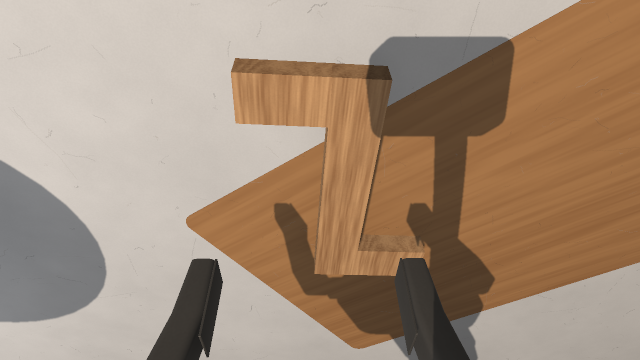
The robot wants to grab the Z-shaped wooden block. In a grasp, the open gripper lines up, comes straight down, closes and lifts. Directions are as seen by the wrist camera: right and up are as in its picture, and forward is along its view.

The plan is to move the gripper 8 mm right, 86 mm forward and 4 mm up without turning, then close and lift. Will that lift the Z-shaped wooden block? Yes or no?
Yes

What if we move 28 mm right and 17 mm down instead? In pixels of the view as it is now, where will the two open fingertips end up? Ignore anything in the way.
(297, 316) and (473, 315)

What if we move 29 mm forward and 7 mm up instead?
(237, 240) and (384, 239)

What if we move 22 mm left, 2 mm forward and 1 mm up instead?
(160, 267) and (336, 266)

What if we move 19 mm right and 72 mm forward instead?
(288, 240) and (406, 239)

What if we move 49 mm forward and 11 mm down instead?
(245, 270) and (377, 269)

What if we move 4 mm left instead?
(208, 270) and (385, 269)

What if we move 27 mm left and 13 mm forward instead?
(160, 263) and (323, 262)

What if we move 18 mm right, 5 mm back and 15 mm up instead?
(267, 231) and (450, 230)
